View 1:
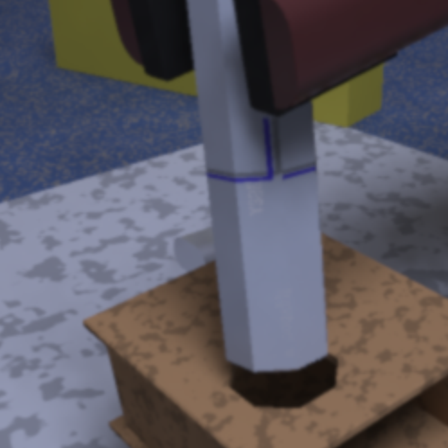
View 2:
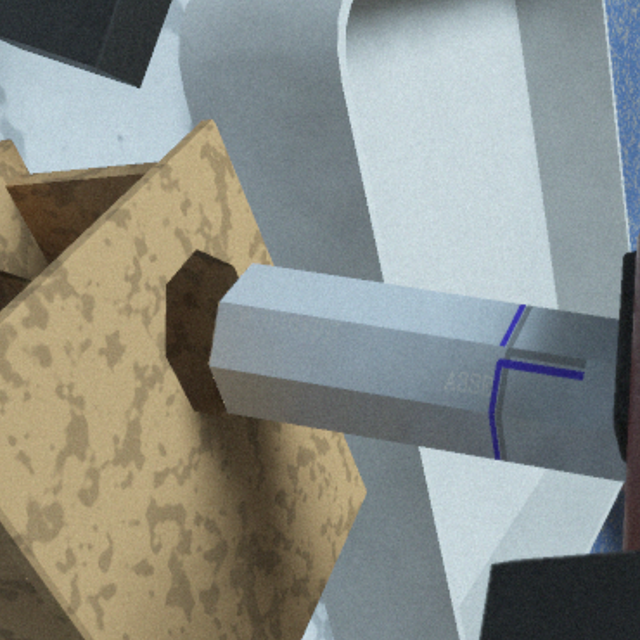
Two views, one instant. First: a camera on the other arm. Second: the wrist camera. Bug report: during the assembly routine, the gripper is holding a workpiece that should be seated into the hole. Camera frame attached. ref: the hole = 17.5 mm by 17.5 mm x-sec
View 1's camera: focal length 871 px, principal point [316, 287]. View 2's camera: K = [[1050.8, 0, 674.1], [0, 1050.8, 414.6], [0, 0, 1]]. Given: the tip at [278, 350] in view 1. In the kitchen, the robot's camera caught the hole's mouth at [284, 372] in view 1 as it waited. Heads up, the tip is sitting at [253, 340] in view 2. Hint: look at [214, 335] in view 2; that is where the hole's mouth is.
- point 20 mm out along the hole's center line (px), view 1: [273, 269]
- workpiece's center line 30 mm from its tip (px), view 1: [262, 169]
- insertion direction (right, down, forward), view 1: [0.06, 0.84, 0.54]
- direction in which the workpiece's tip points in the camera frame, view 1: [0.06, 0.93, 0.35]
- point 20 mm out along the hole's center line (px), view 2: [388, 323]
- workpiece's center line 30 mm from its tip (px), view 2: [515, 383]
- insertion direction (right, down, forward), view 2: [-0.99, 0.05, 0.13]
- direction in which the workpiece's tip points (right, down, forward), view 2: [-0.98, -0.16, 0.14]
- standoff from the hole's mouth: 4.1 mm
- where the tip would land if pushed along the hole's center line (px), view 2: [218, 342]
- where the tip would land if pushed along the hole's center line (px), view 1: [280, 370]
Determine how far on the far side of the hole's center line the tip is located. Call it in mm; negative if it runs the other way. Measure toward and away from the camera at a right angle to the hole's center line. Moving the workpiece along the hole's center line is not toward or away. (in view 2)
0.6
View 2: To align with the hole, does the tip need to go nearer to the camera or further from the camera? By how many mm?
nearer, 0.6 mm
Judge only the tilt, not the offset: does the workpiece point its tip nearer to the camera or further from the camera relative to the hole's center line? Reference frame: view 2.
further
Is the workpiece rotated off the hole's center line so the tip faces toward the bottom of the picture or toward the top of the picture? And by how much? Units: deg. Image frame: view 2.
up, 12 degrees
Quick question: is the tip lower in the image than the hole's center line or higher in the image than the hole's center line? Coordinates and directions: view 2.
lower
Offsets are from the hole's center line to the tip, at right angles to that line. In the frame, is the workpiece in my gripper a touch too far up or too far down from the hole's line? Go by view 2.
down
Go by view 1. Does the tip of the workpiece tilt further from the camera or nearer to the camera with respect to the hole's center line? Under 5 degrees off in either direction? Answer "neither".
nearer
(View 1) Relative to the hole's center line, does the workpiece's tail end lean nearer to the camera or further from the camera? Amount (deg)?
further, 12 degrees
